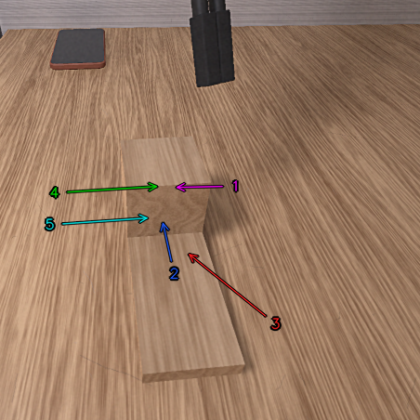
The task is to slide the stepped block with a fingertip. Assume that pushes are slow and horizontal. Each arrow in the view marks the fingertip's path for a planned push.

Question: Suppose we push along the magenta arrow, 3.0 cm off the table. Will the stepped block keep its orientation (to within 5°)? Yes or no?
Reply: No
